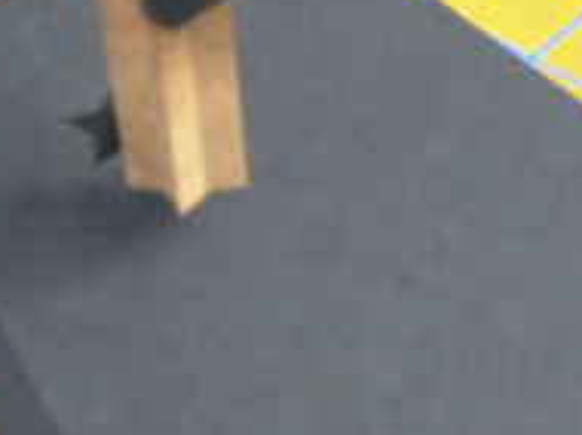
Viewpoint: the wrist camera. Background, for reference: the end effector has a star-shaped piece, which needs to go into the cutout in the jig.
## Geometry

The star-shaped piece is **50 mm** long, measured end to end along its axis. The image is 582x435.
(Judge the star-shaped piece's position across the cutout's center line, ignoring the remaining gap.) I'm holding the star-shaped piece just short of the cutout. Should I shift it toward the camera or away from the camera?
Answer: I should shift it away from the camera.
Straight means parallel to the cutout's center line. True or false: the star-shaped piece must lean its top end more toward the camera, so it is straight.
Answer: True
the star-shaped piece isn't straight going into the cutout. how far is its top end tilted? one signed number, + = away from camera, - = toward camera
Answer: +8°
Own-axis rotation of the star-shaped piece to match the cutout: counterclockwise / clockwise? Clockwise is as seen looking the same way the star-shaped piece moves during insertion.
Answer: clockwise
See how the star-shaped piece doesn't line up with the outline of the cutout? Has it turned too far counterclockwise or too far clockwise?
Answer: counterclockwise
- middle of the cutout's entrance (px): x=123, y=120
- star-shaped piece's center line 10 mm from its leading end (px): x=179, y=96
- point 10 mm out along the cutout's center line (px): x=117, y=58
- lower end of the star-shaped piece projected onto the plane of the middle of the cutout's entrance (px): x=191, y=211
